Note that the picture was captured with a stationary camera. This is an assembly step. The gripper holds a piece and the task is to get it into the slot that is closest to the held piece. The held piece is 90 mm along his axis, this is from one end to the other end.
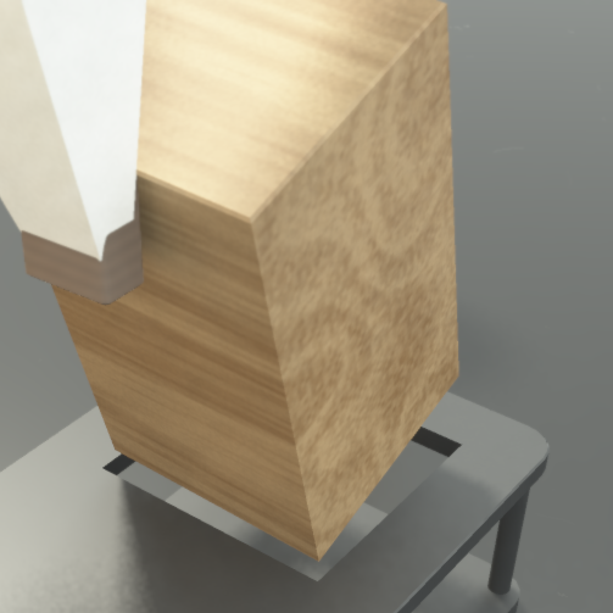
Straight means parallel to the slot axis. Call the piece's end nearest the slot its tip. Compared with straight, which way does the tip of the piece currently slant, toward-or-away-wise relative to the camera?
Away from the camera

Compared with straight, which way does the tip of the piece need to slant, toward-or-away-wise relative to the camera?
Toward the camera

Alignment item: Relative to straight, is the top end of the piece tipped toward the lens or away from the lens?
The top end is tipped 18° toward the lens.

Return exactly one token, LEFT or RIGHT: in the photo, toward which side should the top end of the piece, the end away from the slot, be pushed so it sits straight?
RIGHT

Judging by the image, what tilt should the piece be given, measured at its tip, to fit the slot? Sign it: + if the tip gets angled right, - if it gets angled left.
-9°
